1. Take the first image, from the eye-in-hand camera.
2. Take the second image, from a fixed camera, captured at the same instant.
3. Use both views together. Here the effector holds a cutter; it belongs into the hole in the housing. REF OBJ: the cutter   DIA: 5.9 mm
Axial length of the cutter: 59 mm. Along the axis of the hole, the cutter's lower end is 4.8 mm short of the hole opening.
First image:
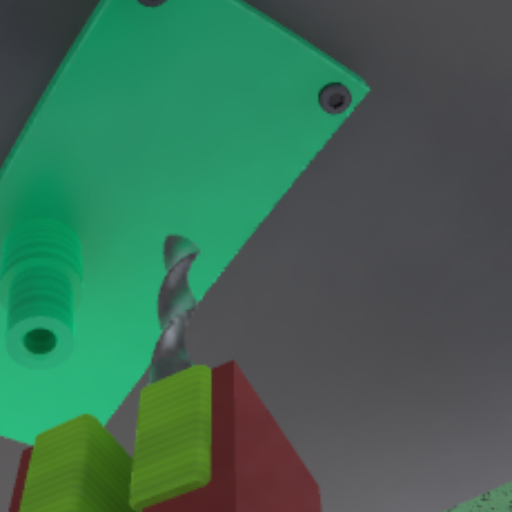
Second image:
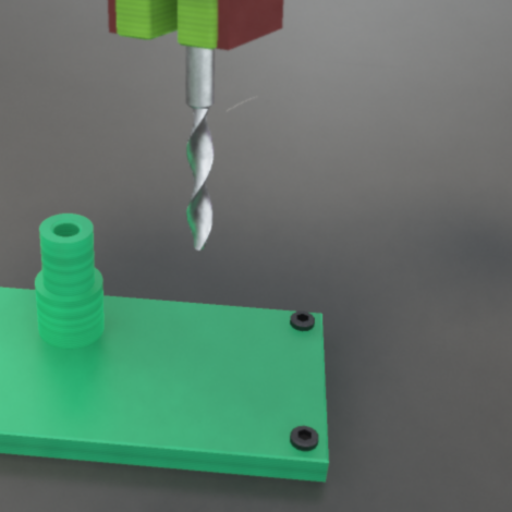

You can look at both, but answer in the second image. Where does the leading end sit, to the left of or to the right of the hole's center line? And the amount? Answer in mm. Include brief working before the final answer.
Leading end at (199, 244), hole at (66, 227)
Gap along the axis ≈ 4.8 mm
Pushed straight in, it lands at (198, 261)
Its miss has a component of 132.2 px to the right
Scale that way ≈ 4.31 px/mm
Offset = 132.2 / 4.31 = 30.7 mm
Answer: Right, 30.7 mm
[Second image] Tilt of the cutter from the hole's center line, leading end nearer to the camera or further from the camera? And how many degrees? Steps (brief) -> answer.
If it were straight, the cutter would be seen about 55° from end-on
It's seen about 64° from end-on
Its back end leans 64 - 55 = 9° further from the camera, so its leading end points nearer to the camera
Answer: Nearer, 9°
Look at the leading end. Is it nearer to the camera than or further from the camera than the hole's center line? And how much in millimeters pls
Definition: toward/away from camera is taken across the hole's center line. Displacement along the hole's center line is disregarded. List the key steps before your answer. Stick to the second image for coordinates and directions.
The second image: leading end at (199, 244), hole at (66, 227)
The first image: leading end at (182, 244), hole at (39, 343)
Let g be the gap along the axis, d the offset away from the second image's camera, and s the offset to the right in the second image
s ≈ 30.7 mm
In the second image it looks -5.1 mm out along the axis: 0.83 g + 0.55 d - 0.05 s = -5.1
In the first image it looks 22.3 mm across the axis (right is positive): -0.96 d + 0.29 s = 22.3
Solving: g = 5.0 mm, d = -14.0 mm
Answer: Nearer, 14.0 mm
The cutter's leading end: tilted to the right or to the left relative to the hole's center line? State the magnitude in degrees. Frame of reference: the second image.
Right, 2°
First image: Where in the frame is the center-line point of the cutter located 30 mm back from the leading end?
(173, 360)
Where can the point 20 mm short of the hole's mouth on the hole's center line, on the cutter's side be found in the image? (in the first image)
(39, 421)
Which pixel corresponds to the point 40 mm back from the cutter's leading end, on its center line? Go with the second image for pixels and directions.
(200, 69)
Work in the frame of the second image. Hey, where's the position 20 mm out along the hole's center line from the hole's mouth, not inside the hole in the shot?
(62, 154)
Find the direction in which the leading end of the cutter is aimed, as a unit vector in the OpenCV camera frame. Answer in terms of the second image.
[0.00, 0.90, 0.44]
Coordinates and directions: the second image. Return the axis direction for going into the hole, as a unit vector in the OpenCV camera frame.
[-0.04, 0.82, 0.57]
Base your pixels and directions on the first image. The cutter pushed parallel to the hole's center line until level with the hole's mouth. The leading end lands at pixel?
(178, 228)
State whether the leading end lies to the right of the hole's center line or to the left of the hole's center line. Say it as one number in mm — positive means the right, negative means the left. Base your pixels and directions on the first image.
25.5
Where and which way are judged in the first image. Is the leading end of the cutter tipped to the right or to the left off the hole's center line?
Right
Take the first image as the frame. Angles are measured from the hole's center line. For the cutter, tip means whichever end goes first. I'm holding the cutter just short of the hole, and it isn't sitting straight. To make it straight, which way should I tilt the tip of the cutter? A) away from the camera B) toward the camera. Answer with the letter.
B
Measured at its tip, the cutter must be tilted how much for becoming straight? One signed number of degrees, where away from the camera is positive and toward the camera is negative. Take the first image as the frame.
-2°
